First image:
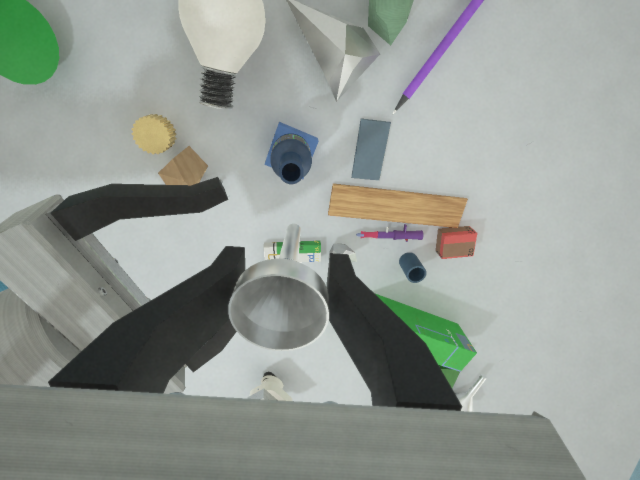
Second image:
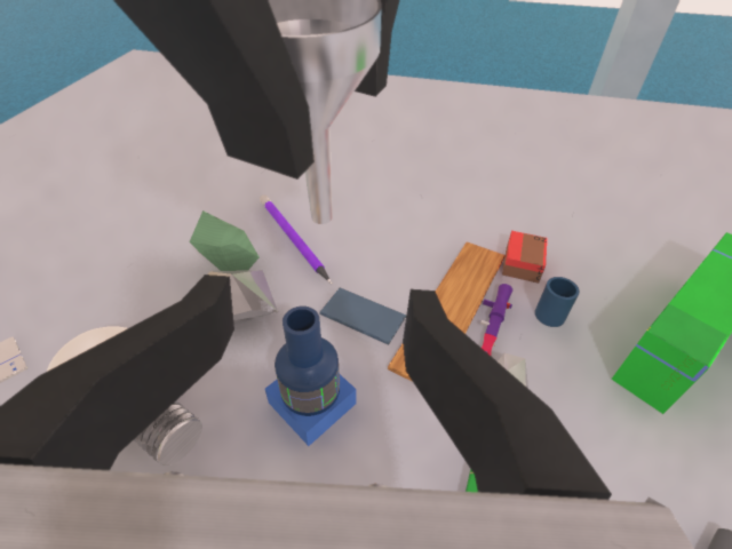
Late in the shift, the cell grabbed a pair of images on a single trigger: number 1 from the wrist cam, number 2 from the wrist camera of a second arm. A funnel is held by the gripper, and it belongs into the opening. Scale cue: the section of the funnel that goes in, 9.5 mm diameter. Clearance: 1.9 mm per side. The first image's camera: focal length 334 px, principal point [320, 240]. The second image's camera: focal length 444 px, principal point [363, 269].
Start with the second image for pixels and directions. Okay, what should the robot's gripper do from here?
Swing the funnel's rear end 5° away from the camera, pivoting on its tip. Move the funnel 12.7 mm left and 6.6 mm away from the camera. Then slide it straight in.

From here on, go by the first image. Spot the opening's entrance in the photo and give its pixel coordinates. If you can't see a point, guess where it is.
[291, 172]

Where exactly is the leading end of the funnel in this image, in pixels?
[293, 229]

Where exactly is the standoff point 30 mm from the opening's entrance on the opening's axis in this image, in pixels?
[291, 185]

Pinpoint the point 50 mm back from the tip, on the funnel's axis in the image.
[284, 283]

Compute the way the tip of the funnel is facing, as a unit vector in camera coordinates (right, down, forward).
[0.01, -0.49, 0.87]

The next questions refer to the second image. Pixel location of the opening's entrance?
[301, 320]

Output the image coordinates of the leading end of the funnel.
[321, 217]

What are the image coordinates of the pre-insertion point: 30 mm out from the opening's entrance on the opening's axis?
[294, 274]

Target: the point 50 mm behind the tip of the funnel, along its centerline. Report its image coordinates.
[310, 82]

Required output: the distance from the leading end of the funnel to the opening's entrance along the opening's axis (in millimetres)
63.9 mm

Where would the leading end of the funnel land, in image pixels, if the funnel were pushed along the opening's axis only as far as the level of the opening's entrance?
[329, 327]

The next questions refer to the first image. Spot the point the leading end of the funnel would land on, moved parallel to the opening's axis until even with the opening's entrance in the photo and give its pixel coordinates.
[293, 191]

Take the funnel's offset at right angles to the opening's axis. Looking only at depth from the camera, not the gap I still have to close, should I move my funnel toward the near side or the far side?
Toward the near side.

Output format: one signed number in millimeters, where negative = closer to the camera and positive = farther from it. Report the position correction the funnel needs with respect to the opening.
-14.2

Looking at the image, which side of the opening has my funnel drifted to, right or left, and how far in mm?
Right, 1.4 mm

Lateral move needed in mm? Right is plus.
-1.4 mm
